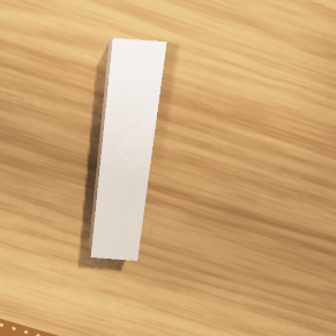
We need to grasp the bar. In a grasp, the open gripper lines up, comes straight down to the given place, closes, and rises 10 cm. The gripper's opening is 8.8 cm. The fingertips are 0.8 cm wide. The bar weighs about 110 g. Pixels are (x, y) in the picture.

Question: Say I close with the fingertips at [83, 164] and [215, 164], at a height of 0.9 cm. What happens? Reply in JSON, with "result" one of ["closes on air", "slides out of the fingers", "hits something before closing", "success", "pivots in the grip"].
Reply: {"result": "success"}
